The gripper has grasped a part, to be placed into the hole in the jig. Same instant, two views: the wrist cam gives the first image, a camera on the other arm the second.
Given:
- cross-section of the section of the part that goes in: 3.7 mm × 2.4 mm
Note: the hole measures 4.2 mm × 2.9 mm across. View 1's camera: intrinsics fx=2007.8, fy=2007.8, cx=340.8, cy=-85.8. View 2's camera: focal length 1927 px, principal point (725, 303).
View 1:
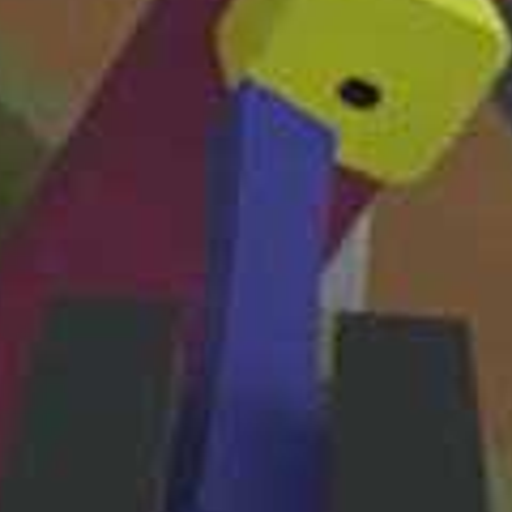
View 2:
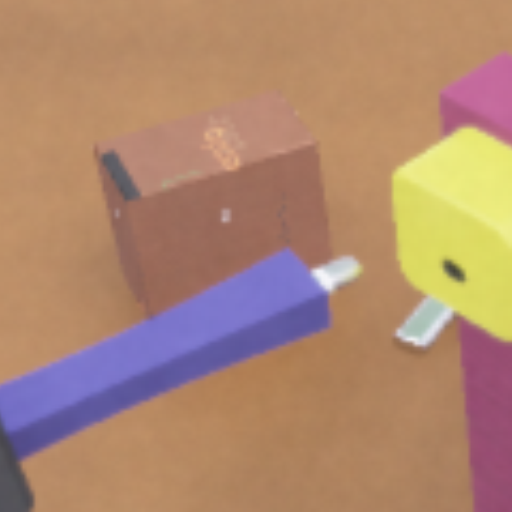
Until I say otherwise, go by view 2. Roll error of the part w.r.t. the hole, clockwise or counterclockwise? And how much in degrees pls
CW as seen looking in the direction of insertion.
Hard to tell from this view: somewhere between 18° clockwise and 11° counterclockwise. A closer look or another angle would help.
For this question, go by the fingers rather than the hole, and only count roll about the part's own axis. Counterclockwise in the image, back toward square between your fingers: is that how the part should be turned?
Yes
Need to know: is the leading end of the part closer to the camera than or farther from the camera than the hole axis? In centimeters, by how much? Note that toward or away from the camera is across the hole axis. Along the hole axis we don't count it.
Farther, 0.70 cm
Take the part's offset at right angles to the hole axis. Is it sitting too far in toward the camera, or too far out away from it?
Too far out away from it
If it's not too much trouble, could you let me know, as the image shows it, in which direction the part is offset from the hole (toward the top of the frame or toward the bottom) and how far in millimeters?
Toward the top of the frame, 7.2 mm
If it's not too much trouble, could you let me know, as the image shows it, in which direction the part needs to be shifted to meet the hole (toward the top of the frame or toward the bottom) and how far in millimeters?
Toward the bottom of the frame, 7.2 mm
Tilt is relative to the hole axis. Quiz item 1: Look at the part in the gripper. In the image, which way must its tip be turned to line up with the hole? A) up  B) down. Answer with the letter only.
A
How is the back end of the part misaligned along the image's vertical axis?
Tilted up
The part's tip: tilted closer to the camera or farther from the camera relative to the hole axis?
Closer
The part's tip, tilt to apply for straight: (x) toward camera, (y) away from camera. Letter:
y
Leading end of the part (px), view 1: (274, 96)
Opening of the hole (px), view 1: (359, 94)
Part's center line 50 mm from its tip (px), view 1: (249, 441)
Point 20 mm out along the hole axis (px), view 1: (406, 221)
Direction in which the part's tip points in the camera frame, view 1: [0.00, -0.34, 0.94]
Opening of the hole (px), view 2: (453, 270)
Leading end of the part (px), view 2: (356, 266)
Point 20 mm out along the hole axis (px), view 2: (333, 355)
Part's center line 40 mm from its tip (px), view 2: (51, 403)
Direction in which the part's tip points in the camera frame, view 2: [0.78, -0.40, 0.49]
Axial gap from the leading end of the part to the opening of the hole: 0.69 cm
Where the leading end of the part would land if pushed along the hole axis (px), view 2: (396, 239)
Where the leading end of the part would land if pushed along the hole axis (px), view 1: (262, 56)
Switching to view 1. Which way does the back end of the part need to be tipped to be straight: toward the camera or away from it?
The back end needs to be tipped away from the camera.
